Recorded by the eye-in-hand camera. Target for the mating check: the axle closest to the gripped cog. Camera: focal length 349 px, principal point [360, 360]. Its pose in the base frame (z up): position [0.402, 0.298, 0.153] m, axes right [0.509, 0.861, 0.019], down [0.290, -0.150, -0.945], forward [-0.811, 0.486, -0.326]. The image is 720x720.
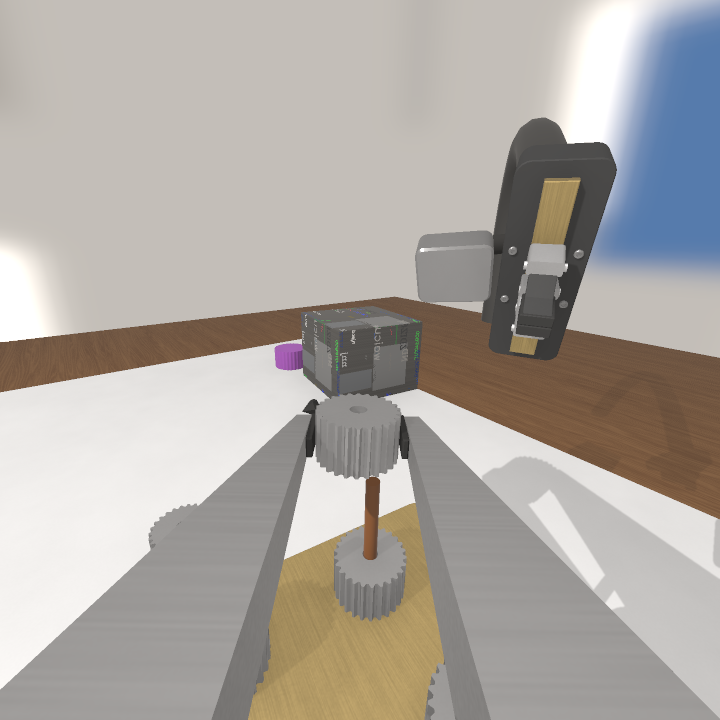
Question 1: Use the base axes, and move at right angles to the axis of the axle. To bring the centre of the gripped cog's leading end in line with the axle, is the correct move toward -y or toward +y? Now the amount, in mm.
6.0 mm +y

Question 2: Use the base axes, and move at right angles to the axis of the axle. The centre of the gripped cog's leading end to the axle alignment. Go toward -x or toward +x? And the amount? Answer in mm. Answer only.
2.3 mm +x

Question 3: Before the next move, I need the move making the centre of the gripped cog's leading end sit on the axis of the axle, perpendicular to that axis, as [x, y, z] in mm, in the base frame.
[2.3, 6.0, 0.0]

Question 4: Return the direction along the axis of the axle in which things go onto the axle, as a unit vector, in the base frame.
[0.00, 0.00, -1.00]

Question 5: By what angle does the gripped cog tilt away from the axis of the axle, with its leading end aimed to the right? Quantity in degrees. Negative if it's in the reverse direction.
-1

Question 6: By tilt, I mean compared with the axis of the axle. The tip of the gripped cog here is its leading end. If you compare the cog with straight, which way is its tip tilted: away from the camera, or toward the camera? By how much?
Toward the camera, 3 degrees

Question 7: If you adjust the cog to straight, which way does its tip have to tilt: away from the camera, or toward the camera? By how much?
Away from the camera, 3 degrees

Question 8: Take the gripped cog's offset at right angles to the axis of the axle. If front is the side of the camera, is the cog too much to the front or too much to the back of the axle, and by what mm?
Too much to the front, 1.3 mm.

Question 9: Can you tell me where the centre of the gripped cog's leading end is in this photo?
[356, 454]

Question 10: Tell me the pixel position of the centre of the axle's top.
[372, 481]

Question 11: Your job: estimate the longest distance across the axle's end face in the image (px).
15

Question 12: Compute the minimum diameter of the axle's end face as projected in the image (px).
10

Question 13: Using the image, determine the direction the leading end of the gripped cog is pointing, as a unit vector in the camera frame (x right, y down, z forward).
[-0.04, 0.96, 0.28]

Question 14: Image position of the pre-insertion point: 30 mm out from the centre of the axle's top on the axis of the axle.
[375, 410]

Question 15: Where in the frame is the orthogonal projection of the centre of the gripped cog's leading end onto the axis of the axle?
[374, 453]

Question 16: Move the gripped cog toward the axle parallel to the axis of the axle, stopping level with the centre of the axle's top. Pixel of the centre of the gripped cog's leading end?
[356, 483]

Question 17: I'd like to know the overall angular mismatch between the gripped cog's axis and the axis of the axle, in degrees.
3
